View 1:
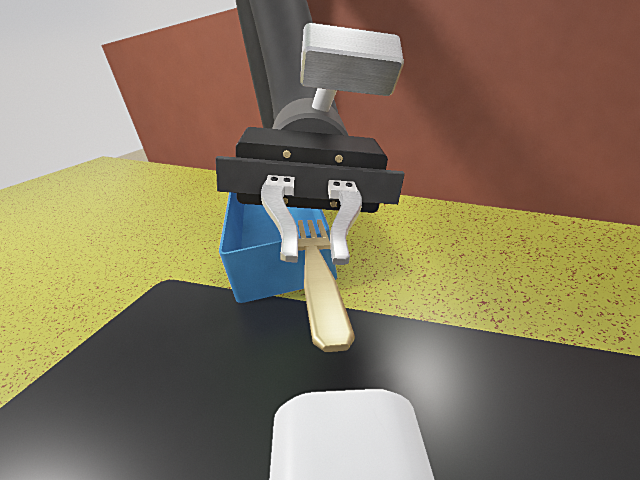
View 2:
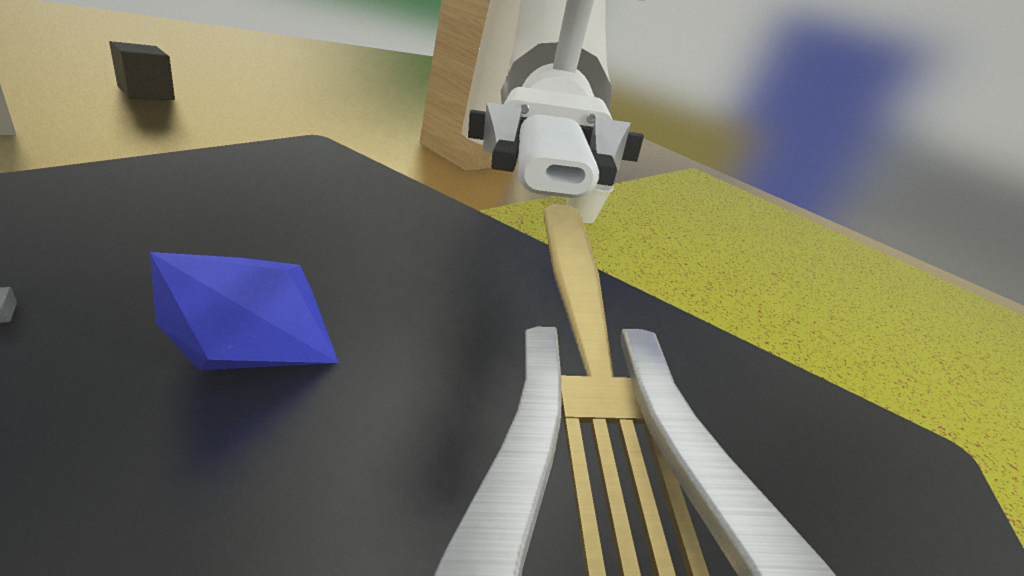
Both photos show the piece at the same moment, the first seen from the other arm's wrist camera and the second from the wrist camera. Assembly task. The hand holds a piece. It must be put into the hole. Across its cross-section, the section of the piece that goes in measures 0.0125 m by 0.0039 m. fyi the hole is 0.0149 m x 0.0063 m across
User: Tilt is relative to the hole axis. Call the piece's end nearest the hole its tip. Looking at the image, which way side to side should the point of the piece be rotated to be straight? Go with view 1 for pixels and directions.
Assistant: Left

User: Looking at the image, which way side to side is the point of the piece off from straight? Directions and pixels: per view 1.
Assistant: Right

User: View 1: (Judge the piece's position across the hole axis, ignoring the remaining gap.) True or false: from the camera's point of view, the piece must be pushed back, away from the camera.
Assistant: False

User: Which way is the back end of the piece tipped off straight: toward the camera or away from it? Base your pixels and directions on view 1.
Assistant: The back end is tipped away from the camera.

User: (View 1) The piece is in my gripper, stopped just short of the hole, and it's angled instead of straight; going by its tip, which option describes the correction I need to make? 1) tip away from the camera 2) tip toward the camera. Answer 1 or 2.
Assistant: 1

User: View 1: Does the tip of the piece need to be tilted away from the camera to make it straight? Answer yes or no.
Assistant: yes

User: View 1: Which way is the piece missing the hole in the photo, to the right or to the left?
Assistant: It's missing it to the right.
